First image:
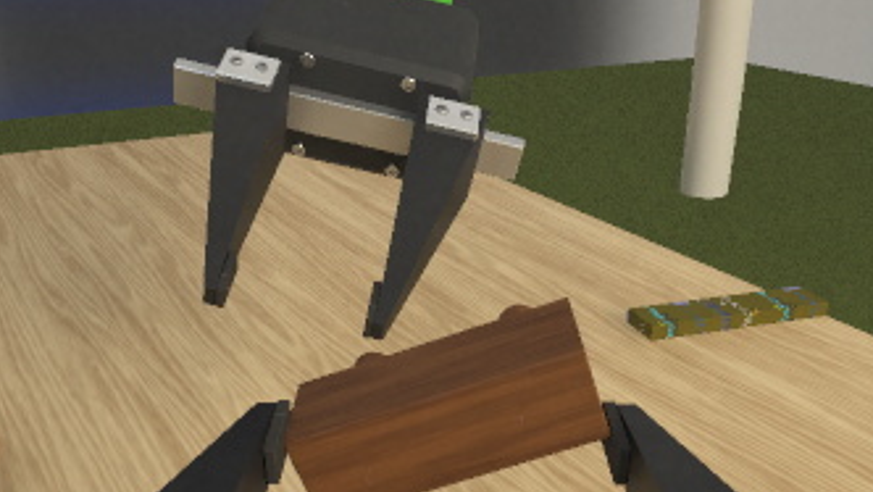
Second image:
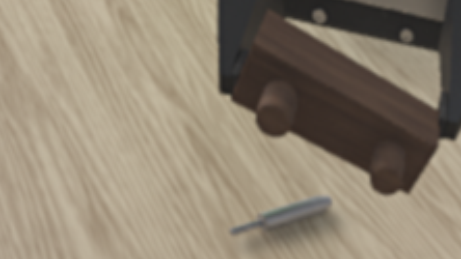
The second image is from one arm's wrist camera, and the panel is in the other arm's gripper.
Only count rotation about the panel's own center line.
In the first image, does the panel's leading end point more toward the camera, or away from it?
away

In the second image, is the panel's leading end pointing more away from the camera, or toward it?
toward

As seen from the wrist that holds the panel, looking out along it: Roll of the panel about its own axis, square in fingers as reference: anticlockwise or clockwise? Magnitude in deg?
20° anticlockwise
